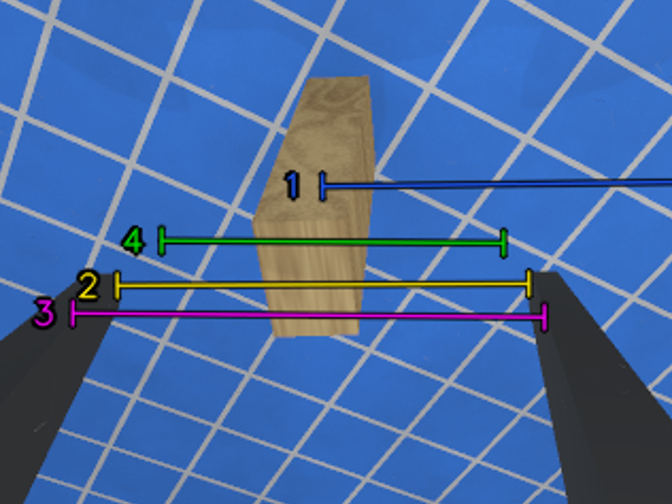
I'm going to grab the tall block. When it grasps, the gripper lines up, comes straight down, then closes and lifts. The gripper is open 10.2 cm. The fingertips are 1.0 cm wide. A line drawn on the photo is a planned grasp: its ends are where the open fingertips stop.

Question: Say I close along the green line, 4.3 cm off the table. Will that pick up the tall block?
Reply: Yes
